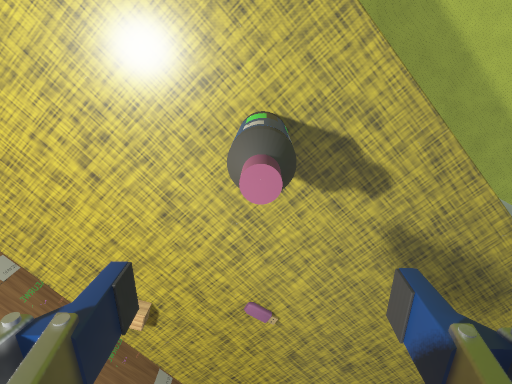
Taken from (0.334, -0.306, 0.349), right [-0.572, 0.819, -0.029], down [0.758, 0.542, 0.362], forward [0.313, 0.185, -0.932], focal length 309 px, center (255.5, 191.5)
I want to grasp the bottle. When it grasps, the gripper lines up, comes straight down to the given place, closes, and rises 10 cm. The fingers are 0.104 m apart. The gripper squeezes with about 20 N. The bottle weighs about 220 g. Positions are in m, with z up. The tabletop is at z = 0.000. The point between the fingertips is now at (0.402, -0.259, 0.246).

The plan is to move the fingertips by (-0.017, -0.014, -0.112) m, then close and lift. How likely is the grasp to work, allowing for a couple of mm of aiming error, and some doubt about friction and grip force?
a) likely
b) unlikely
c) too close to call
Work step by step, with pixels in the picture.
Open fingertips: (189, 162) and (334, 164)
Their height above the table: 0.134 m
Way in: clear.
The fingers overlap it by 0.027 m from their tips.
Width at the pads: 0.029 m
Once gripped, the pads press on it about 30° from head-on.
Weight: about 220 g
Center of mass: (262, 150), 0.005 m horizontally from the middle of where it's gripped
The pads can hold that.
Answer: a
